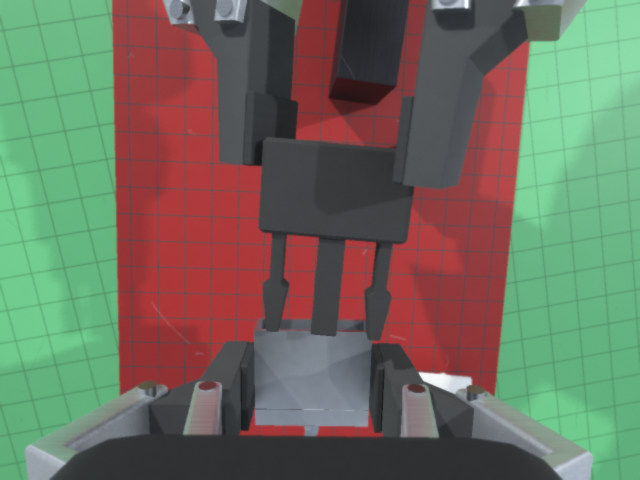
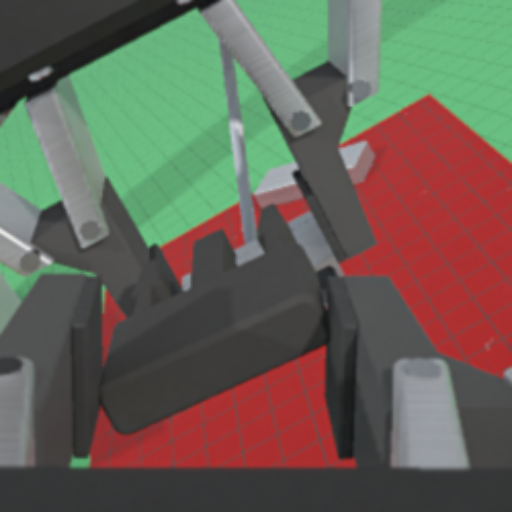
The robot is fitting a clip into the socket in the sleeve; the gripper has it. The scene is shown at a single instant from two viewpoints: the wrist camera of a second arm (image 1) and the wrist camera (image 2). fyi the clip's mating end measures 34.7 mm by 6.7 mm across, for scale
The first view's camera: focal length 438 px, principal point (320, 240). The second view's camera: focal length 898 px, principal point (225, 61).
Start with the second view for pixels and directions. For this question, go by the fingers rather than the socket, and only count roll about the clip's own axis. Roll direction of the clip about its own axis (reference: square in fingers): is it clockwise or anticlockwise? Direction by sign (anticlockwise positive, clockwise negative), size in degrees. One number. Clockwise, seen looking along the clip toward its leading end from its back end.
27

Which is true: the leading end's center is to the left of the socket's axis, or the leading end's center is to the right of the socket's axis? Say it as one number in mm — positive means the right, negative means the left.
-8.5

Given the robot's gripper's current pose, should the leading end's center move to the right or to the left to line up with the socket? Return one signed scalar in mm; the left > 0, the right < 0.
-8.5

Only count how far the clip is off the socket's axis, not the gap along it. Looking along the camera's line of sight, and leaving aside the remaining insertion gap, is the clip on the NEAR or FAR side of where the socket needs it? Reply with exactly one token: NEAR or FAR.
NEAR
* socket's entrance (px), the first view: (313, 324)
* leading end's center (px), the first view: (323, 331)
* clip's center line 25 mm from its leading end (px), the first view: (331, 243)
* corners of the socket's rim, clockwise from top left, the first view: (261, 319), (365, 320), (368, 330), (258, 328)
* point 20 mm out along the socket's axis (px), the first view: (314, 267)
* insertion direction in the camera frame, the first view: [-0.02, 0.97, 0.22]
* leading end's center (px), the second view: (214, 247)
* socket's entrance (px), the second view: (269, 313)
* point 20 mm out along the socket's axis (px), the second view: (280, 354)
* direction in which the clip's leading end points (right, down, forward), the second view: [-0.01, -0.17, 0.99]
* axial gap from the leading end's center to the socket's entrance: 8.2 mm
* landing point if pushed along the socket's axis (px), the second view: (212, 234)
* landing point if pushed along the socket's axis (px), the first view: (322, 358)

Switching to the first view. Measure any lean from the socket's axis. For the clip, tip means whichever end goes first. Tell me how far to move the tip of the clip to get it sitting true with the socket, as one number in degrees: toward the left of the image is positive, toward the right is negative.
-4°

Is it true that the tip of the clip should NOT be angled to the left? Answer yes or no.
yes
